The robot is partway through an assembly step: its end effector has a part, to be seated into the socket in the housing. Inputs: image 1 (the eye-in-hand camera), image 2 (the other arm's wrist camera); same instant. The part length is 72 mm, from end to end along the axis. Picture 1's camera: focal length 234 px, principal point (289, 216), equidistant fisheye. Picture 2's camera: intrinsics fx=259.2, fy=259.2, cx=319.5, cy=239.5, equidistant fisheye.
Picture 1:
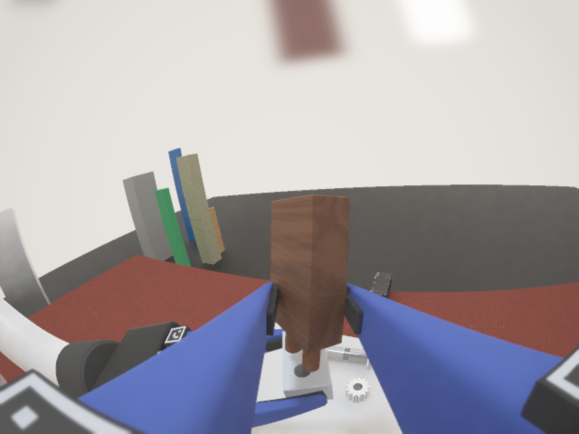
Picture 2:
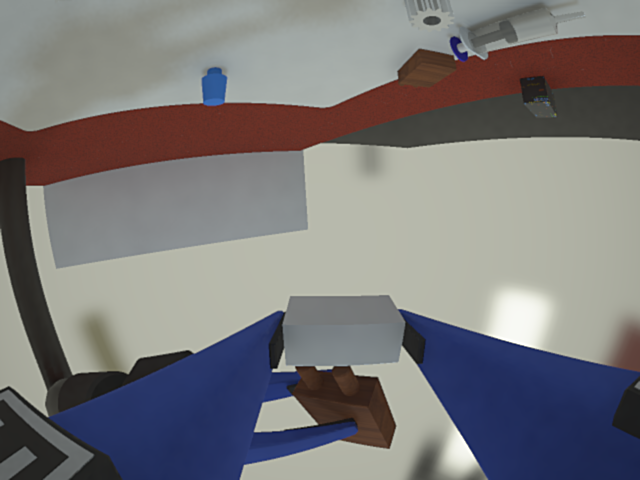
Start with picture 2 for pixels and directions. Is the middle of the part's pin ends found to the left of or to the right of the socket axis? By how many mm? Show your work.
Tip at (321, 366), socket at (338, 351)
Gap along the axis ≈ 7.9 mm
Pushed straight in, it lands at (321, 350)
Its miss has a component of 17.7 px left
Scale that way ≈ 2.65 px/mm
Offset = 17.7 / 2.65 = 6.7 mm
Answer: Left, 6.7 mm
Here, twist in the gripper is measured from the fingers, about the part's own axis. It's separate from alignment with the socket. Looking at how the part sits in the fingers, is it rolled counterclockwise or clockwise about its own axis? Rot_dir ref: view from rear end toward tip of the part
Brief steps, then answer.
Across its tip, its midline runs from (317, 373) to (324, 359)
Square in the fingers, that would run from (321, 373) to (320, 359)
So it's rolled about 26° counterclockwise
Answer: Counterclockwise
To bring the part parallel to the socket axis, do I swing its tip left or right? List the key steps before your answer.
Tip at (321, 366)
50 mm back along its center line: (353, 418)
If it were straight, that would be at (320, 436)
The difference has a component of 32.9 px right
At about 1.96 px/mm, that's 32.9 / 1.96 = 16.8 mm
Its rear end leans asin(16.8 / 50) = 20° that way, so its tip points left
Answer: Right
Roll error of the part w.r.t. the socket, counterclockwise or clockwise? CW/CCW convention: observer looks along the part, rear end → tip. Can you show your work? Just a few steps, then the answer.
Across its tip, its midline runs from (317, 373) to (324, 359)
Matched to the socket, that would run from (321, 373) to (320, 359)
So it's rolled about 26° counterclockwise
Answer: Counterclockwise
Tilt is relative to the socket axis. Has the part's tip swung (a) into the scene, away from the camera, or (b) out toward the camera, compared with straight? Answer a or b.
b
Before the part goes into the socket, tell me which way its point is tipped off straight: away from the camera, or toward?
Toward
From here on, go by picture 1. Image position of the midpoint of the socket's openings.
(301, 356)
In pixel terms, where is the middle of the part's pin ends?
(301, 358)
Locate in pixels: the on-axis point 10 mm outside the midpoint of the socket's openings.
(298, 345)
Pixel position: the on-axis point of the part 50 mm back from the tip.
(304, 253)
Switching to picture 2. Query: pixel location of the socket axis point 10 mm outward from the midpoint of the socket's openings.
(337, 370)
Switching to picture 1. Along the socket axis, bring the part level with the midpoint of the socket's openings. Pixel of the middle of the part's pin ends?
(303, 367)
